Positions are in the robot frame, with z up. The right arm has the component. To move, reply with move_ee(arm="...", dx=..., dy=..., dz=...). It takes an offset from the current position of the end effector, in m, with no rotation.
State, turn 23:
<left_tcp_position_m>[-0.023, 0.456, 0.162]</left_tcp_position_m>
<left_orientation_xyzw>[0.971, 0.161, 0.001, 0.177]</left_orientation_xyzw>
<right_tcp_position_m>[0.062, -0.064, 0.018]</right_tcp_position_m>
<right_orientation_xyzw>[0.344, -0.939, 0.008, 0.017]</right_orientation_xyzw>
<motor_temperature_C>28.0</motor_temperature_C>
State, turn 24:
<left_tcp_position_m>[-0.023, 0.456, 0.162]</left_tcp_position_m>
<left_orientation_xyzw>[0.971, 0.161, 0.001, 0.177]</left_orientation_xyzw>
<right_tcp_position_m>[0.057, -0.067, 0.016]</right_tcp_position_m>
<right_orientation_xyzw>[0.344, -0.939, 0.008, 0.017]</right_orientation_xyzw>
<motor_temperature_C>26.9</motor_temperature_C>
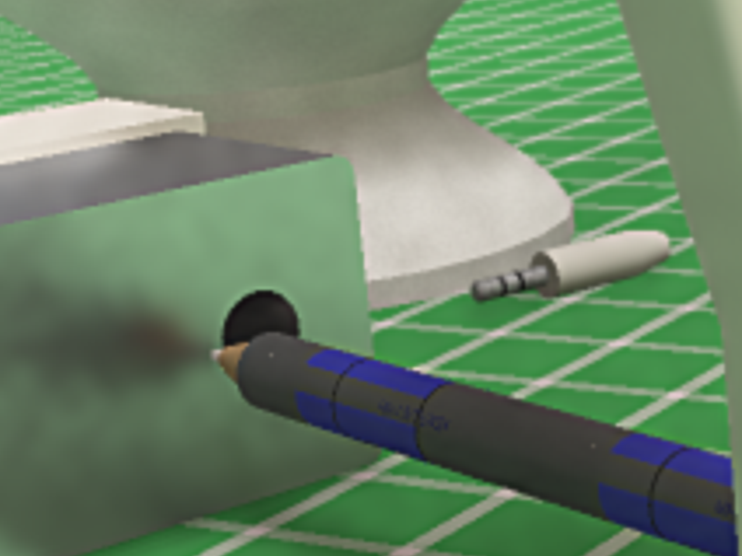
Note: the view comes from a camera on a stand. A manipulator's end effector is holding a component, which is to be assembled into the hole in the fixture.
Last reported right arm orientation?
[0.344, -0.939, 0.008, 0.017]
